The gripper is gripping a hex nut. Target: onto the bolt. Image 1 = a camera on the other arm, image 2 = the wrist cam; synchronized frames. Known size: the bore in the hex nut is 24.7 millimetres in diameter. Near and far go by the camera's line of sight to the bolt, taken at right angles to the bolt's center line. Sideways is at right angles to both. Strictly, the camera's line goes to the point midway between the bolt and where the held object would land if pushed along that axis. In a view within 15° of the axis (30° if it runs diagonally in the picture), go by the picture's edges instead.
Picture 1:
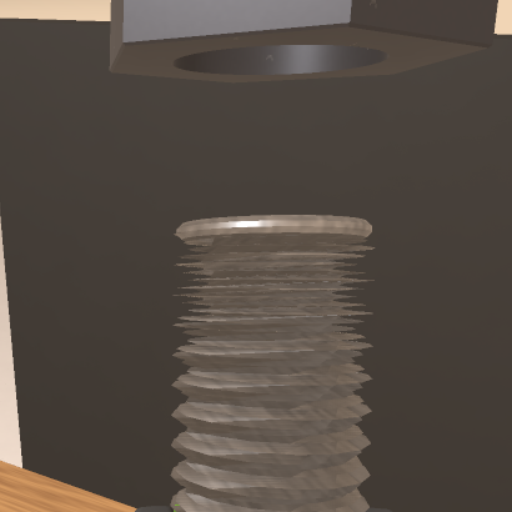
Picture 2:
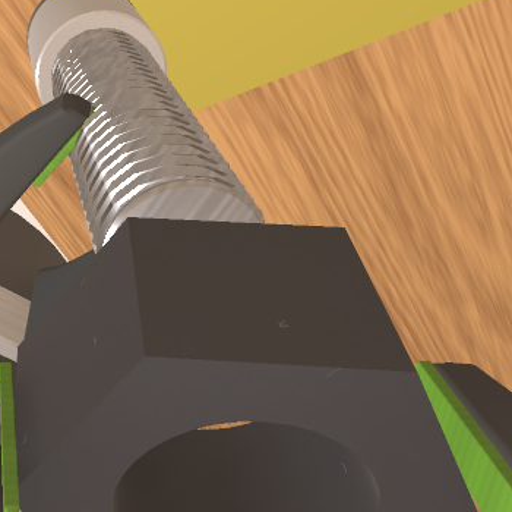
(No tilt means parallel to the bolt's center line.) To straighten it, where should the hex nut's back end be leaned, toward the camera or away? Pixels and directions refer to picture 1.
It should be leaned away from the camera.

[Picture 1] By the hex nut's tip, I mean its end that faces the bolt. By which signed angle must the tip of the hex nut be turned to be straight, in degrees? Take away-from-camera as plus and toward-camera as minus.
-9°

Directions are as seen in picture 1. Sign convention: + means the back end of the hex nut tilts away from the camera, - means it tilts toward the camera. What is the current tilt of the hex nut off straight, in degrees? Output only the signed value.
-9

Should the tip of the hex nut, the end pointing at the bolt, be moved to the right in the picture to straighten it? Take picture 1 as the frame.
Yes

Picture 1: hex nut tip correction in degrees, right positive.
3

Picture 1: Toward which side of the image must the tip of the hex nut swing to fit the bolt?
Right

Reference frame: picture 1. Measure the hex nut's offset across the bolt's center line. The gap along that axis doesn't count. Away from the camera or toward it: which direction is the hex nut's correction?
Away from the camera.

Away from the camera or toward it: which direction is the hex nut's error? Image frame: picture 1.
Toward the camera.
